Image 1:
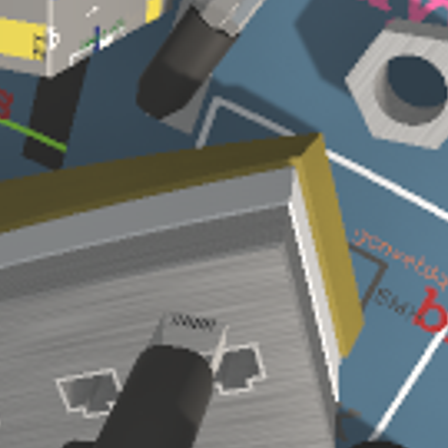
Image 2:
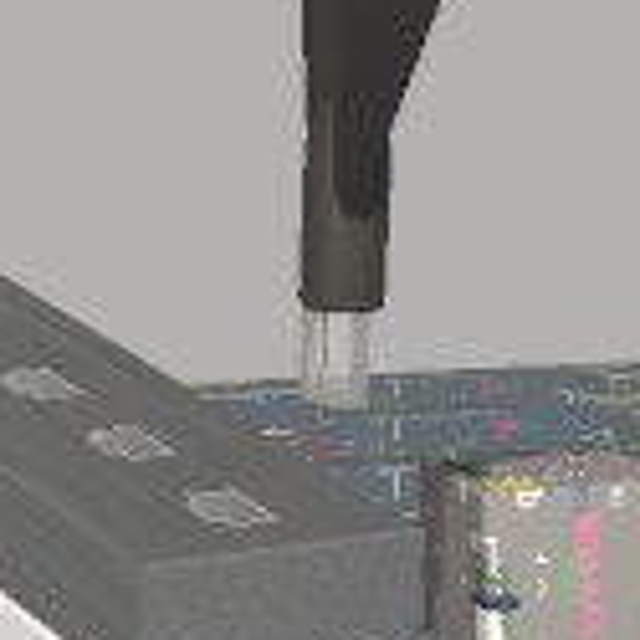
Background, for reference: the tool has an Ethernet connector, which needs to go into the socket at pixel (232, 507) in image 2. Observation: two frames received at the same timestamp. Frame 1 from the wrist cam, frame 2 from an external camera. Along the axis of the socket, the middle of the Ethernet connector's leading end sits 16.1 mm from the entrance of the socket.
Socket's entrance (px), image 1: [229, 366]
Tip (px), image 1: [194, 331]
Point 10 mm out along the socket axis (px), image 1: [223, 392]
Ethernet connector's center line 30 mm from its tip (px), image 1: [152, 428]
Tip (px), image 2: [336, 398]
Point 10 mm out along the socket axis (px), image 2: [238, 446]
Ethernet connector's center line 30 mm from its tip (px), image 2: [345, 208]
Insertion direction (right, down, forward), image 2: [-0.09, 0.94, 0.33]
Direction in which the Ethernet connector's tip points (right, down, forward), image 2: [-0.03, 0.97, 0.26]
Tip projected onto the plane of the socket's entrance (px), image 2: [326, 495]
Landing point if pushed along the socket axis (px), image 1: [205, 292]

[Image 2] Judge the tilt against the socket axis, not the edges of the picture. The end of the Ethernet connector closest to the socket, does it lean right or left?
It leans right.

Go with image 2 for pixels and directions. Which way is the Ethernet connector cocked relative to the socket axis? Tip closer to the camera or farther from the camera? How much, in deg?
Closer, 4 degrees

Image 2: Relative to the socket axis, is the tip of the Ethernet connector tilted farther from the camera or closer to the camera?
Closer

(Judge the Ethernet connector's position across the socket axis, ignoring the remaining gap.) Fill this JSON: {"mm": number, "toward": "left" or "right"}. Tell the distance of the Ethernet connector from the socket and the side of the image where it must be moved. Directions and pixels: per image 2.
{"mm": 14.4, "toward": "left"}

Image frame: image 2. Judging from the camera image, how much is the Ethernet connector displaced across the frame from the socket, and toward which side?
14.4 mm toward the right

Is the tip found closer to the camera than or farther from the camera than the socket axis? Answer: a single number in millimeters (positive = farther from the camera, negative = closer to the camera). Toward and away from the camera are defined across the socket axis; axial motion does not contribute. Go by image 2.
10.1

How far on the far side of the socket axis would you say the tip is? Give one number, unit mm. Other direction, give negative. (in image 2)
10.1

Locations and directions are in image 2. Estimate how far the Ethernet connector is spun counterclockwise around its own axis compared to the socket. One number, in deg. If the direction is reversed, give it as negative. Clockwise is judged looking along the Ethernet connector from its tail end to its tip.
-21

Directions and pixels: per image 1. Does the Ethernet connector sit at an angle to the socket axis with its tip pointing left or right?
Right

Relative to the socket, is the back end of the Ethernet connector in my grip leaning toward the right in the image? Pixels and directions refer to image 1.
No

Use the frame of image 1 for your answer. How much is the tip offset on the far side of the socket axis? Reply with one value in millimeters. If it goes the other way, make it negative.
-15.6

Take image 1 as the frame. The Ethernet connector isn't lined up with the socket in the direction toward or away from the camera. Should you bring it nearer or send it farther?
Farther

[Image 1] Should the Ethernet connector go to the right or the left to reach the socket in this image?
The right
